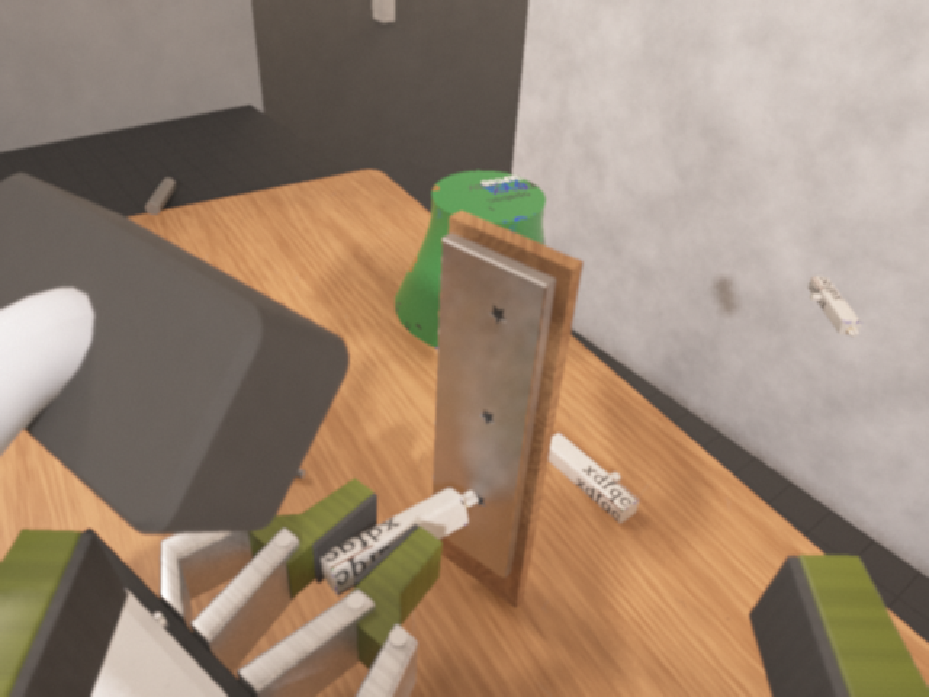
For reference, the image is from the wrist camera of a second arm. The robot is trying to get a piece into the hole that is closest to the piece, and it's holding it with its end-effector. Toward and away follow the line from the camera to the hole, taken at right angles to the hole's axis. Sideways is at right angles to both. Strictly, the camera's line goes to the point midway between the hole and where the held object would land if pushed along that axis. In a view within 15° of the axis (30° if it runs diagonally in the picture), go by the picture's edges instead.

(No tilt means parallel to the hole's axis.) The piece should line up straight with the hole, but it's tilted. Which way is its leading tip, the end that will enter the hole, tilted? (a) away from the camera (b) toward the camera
b
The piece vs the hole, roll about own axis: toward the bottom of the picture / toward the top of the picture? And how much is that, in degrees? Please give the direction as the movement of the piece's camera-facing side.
Can't tell exactly from this view: probably between 25° up and 22° down. A closer look or another angle would help.
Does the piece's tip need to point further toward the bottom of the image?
No
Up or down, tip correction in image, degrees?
Up 14°
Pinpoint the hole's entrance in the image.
[479, 500]
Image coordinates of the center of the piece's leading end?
[474, 496]
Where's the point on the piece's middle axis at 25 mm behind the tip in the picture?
[409, 531]
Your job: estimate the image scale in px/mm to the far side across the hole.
1.7
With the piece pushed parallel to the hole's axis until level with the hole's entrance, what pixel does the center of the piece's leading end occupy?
[475, 495]
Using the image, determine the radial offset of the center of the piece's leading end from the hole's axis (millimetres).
2 mm
